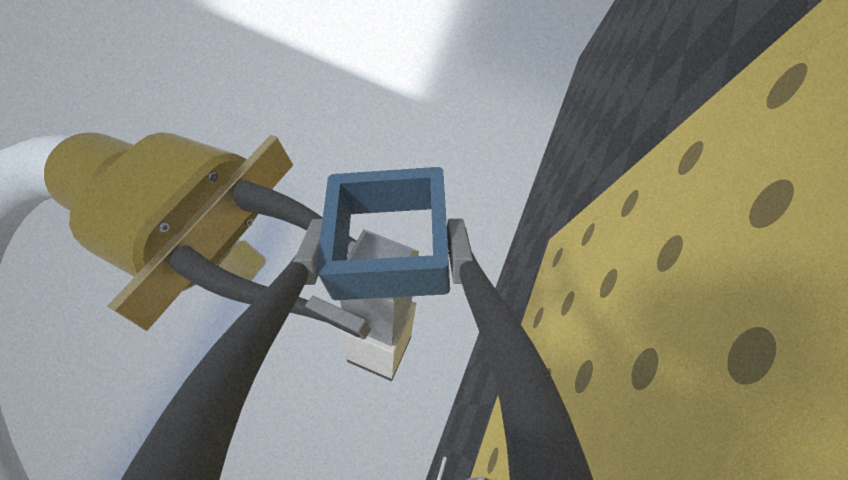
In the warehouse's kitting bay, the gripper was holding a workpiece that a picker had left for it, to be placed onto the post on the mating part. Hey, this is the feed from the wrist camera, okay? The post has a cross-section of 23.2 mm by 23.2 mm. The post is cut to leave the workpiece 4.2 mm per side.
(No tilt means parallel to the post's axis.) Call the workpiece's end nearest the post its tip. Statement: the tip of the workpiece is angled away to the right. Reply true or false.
true
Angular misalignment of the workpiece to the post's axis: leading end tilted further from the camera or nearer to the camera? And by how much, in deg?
Nearer, 4°
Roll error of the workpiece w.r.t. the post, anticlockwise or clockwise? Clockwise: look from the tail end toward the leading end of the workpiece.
Anticlockwise
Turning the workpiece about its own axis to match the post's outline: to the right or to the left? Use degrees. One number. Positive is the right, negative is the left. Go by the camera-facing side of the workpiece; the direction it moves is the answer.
-23
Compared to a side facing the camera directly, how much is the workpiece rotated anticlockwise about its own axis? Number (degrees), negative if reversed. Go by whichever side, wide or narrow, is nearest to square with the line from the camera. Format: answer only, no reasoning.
-13
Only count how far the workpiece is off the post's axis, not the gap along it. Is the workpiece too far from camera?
Yes
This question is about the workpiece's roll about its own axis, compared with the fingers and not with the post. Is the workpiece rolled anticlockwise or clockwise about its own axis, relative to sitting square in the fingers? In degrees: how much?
0°
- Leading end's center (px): (391, 246)
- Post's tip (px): (378, 262)
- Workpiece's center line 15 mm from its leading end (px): (385, 222)
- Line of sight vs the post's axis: 27°
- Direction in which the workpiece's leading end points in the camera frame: [0.08, 0.55, 0.83]
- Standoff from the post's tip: 4.9 mm
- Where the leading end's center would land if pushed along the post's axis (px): (391, 253)
